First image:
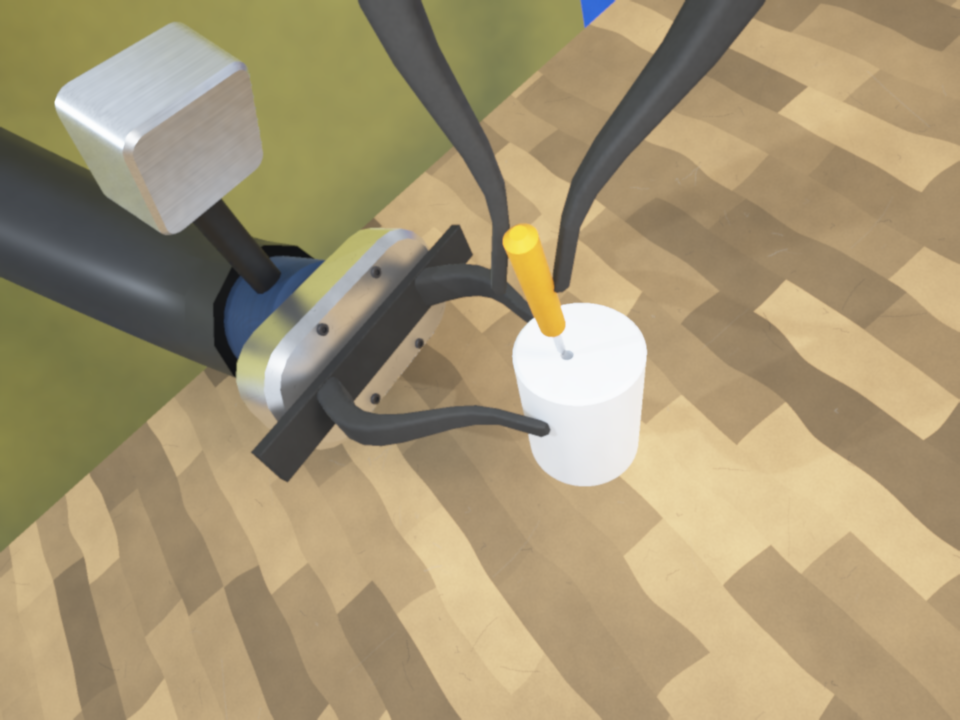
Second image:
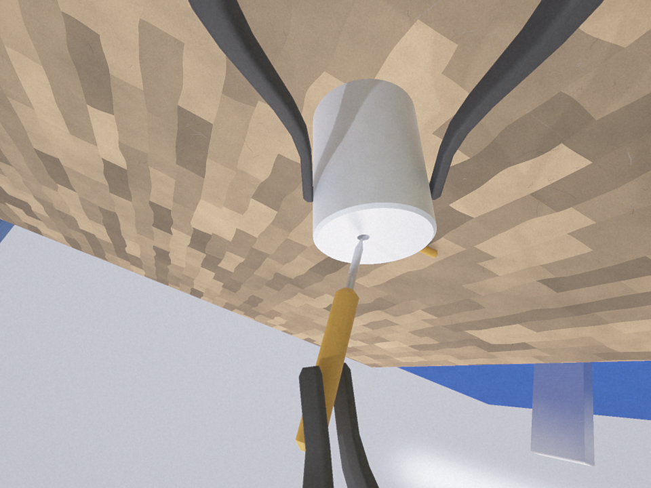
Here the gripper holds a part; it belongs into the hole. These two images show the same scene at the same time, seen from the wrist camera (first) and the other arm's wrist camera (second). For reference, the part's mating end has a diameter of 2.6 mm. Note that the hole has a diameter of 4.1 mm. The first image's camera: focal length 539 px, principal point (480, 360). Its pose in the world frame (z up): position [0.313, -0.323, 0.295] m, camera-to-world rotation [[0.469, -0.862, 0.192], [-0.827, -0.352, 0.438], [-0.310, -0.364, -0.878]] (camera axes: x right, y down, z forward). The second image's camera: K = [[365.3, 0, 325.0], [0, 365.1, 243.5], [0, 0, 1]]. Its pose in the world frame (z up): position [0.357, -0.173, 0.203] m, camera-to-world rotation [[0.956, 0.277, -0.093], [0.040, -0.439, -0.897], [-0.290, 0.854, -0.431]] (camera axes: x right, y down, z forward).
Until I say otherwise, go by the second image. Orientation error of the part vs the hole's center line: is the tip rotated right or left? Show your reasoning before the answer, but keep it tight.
Tip at (362, 238)
30 mm back along its center line: (338, 331)
If it were straight, that would be at (368, 334)
The difference has a component of 30.8 px left
At about 3.64 px/mm, that's 30.8 / 3.64 = 8.5 mm
Its back end leans asin(8.5 / 30) = 16° that way, so its tip points right
So: Right

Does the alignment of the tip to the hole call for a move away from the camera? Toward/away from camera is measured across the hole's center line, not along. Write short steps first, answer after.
The second image: tip at (362, 238), hole at (363, 237)
The first image: tip at (563, 354), hole at (567, 355)
Let g be the gap along the axis, d the offset away from the second image's camera, and s the offset to the right in the second image
s ≈ -0.5 mm
In the second image it looks 0.1 mm out along the axis: 0.88 g + 0.48 d = 0.1
In the first image it looks -1.1 mm across the axis (right is positive): 0.93 d + 0.37 s = -1.1
Solving: g = 0.7 mm, d = -1.0 mm
So: Yes
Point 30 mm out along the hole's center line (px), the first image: (560, 280)
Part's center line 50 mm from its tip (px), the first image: (528, 261)
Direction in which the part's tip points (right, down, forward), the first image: [0.28, 0.38, 0.88]
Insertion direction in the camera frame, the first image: [0.18, 0.62, 0.76]
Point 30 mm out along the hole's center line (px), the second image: (370, 332)
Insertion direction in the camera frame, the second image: [-0.02, -0.88, 0.47]
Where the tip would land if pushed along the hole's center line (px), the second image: (361, 236)
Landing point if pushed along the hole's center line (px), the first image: (563, 355)

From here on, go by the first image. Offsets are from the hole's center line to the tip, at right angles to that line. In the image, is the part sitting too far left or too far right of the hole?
Left

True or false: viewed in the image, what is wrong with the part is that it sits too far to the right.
False
